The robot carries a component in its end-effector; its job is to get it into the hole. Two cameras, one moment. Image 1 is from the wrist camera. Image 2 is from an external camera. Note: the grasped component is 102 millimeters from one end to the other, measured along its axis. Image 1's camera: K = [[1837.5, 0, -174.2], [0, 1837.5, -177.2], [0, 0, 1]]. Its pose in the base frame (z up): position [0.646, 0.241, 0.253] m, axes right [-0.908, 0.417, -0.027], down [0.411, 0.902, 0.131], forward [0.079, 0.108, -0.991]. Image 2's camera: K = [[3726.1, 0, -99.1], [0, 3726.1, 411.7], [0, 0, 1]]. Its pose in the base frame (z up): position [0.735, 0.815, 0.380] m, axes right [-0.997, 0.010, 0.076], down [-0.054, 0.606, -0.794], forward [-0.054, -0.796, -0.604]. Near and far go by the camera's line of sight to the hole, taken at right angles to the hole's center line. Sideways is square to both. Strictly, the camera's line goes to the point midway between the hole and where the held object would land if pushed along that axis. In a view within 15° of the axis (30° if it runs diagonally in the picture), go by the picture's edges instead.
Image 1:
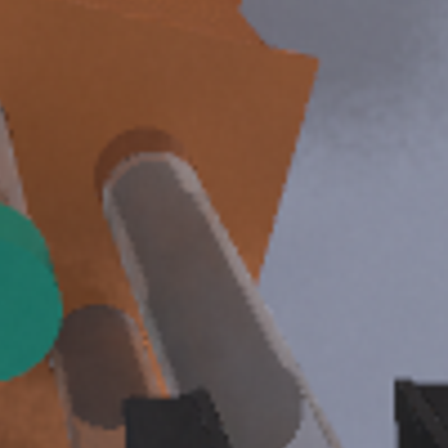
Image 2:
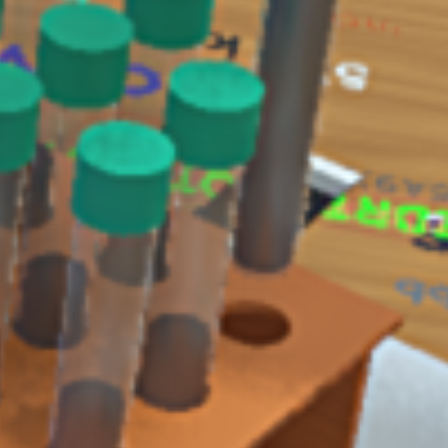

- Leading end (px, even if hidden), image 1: (151, 197)
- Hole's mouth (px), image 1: (144, 176)
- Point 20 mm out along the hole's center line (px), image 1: (169, 232)
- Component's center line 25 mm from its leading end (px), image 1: (186, 275)
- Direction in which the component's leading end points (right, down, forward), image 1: [0.03, -0.13, 0.99]
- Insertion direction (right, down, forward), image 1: [0.03, -0.13, 0.99]
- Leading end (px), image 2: (259, 261)
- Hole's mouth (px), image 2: (252, 323)
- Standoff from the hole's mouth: 11.4 mm
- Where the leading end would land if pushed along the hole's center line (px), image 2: (250, 318)
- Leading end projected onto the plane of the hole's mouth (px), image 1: (137, 166)
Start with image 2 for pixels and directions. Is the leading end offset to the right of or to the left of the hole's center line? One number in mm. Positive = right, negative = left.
-0.5
